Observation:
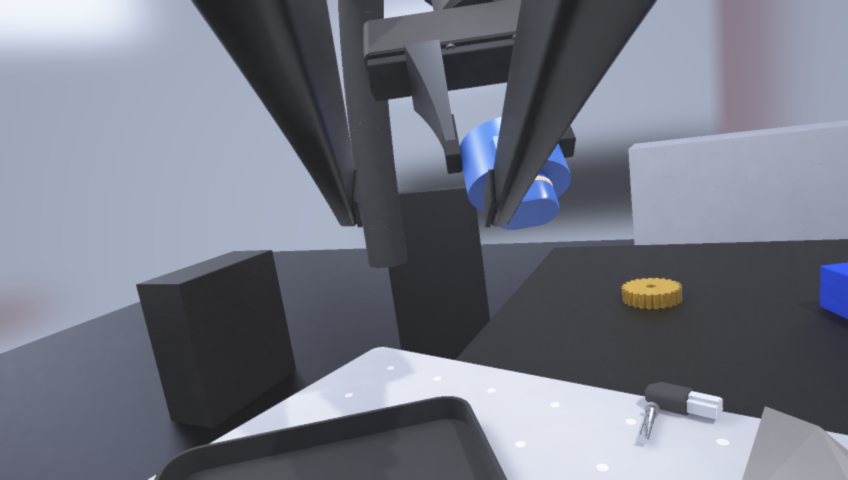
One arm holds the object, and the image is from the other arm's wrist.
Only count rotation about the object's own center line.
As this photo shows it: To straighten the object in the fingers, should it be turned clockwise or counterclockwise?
Clockwise
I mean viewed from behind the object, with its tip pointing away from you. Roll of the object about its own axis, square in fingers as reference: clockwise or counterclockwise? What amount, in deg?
Clockwise, 4°
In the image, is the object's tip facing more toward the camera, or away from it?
Toward
